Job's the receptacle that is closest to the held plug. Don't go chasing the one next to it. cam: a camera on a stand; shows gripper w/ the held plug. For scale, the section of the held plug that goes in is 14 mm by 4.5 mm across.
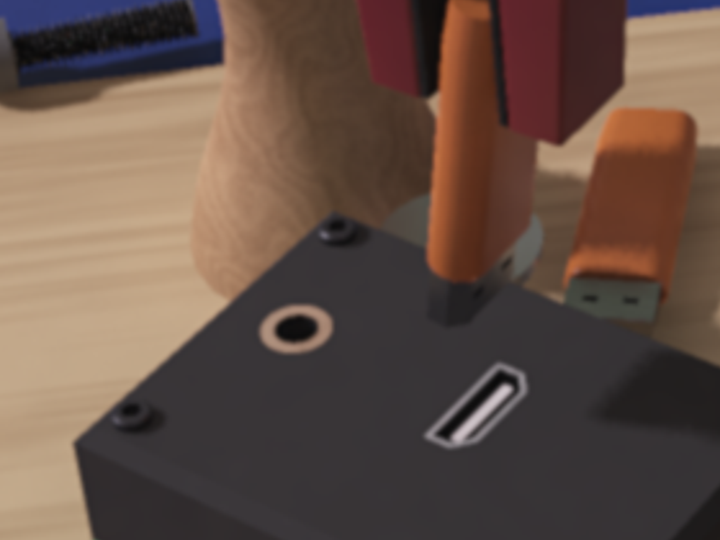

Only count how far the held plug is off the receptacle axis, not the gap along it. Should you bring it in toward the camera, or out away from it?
In toward the camera

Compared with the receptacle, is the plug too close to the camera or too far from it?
Too far

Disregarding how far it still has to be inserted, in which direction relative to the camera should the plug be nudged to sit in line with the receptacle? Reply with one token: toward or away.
toward

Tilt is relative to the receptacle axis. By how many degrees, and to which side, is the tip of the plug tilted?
7° to the left

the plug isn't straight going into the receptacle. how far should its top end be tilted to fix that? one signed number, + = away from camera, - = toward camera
+7°

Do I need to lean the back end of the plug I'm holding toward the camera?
No.

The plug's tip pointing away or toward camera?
away
